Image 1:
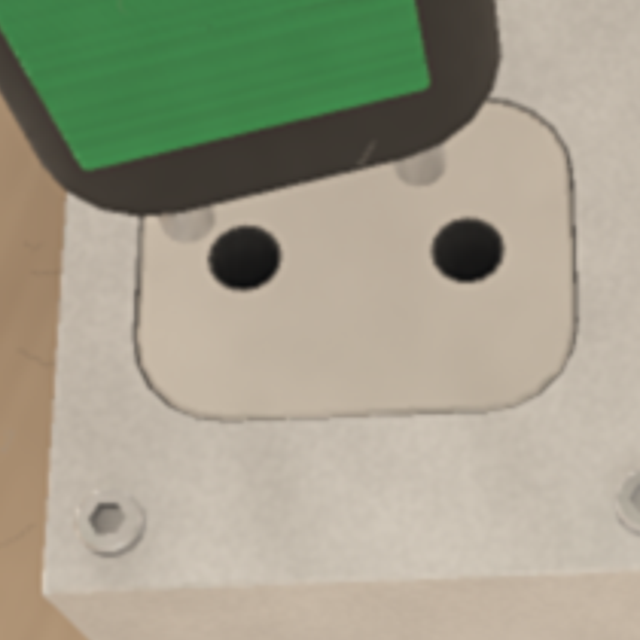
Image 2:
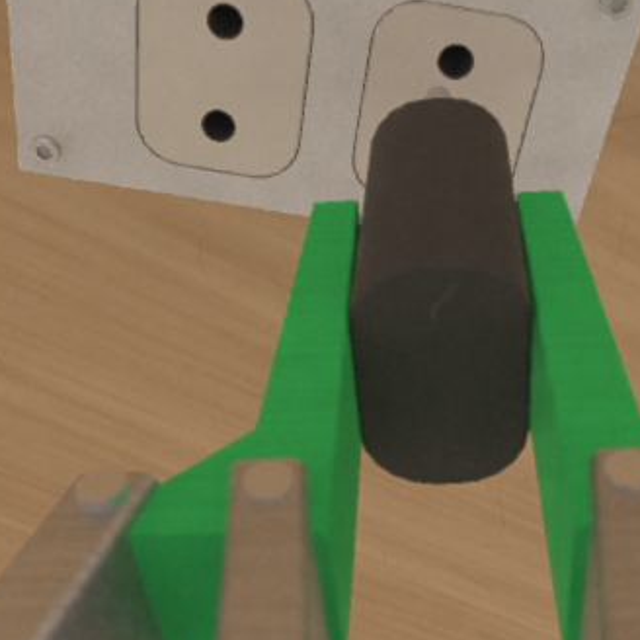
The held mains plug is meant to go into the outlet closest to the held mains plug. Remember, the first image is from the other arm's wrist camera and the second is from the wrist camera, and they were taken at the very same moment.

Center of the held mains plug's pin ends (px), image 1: (305, 193)
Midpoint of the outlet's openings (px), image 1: (356, 254)
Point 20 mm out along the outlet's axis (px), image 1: (318, 128)
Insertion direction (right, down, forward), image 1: [0.00, 0.31, 0.95]
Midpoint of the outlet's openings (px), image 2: (444, 113)
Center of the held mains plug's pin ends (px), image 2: (439, 150)
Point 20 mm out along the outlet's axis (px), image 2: (446, 163)
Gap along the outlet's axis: 9.6 mm
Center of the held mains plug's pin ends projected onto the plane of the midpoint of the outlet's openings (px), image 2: (439, 127)
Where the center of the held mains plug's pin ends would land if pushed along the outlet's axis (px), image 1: (325, 250)
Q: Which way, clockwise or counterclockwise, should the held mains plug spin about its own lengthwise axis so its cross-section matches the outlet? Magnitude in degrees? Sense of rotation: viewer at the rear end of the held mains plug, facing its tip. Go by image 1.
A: Clockwise, 13°
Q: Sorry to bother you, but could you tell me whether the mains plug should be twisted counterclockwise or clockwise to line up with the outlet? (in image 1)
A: Clockwise
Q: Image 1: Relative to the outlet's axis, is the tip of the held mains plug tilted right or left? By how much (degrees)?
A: 0°
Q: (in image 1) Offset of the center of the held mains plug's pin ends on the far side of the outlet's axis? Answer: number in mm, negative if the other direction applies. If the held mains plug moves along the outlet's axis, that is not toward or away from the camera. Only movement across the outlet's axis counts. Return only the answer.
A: +1.2
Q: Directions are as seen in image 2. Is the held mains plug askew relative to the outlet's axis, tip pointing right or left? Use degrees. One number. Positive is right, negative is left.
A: +1
